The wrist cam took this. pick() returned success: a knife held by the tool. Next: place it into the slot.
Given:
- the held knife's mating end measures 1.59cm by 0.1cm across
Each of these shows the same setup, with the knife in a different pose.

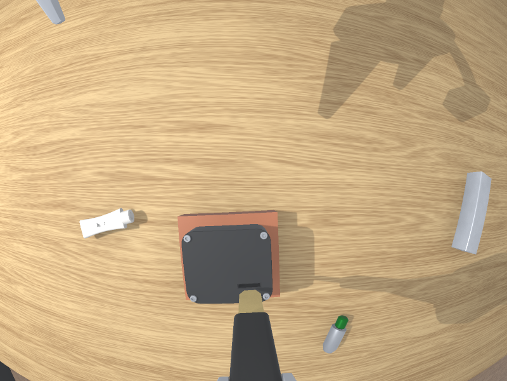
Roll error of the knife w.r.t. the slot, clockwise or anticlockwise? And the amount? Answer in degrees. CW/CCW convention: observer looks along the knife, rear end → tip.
0 deg

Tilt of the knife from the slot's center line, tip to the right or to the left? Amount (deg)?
0 deg

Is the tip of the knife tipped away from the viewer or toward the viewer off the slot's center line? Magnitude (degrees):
0 deg
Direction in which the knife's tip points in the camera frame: [-0.04, 0.01, 1.00]
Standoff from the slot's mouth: 9.8 mm

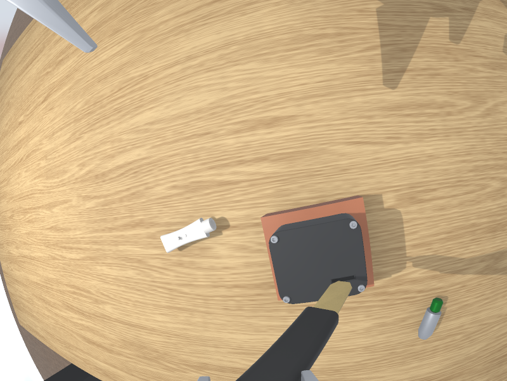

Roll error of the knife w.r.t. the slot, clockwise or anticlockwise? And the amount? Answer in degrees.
9 deg clockwise

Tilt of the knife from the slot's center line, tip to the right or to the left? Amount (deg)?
20 deg right
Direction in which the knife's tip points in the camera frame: [0.57, -0.10, 0.81]
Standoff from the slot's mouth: 11.6 mm

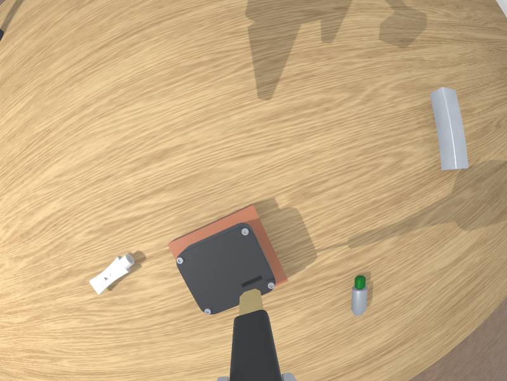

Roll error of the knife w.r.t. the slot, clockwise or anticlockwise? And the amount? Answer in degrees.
7 deg clockwise

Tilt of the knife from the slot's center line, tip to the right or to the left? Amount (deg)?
0 deg

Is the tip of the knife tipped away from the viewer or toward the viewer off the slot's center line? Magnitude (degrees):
0 deg
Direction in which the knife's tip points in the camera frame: [-0.04, 0.01, 1.00]
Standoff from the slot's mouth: 17.4 mm

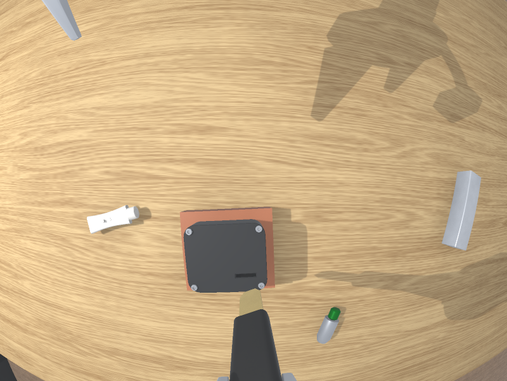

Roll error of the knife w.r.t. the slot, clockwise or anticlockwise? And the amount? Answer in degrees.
18 deg anticlockwise

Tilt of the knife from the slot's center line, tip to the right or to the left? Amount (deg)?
0 deg

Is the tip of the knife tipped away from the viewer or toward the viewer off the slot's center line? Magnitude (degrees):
0 deg
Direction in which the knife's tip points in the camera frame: [-0.04, 0.01, 1.00]

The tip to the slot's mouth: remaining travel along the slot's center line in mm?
Unclear from this far: about 14 to 37 mm. A closer look would help.

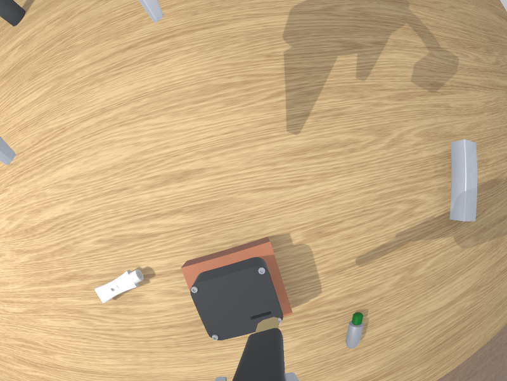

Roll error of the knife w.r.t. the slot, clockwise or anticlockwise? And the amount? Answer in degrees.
1 deg anticlockwise

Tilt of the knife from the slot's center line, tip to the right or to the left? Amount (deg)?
5 deg right

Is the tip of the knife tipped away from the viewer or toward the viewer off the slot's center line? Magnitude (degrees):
15 deg away
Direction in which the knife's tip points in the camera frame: [0.10, 0.25, 0.96]
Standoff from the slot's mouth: 22.5 mm

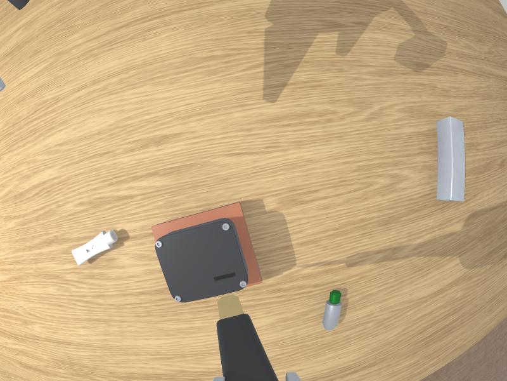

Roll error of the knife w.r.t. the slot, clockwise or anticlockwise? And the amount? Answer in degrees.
3 deg clockwise

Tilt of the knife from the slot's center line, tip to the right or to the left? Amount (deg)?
8 deg left

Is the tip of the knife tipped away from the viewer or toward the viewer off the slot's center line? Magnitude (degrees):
4 deg away
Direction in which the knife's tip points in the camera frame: [-0.19, 0.05, 0.98]
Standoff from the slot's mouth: 21.4 mm
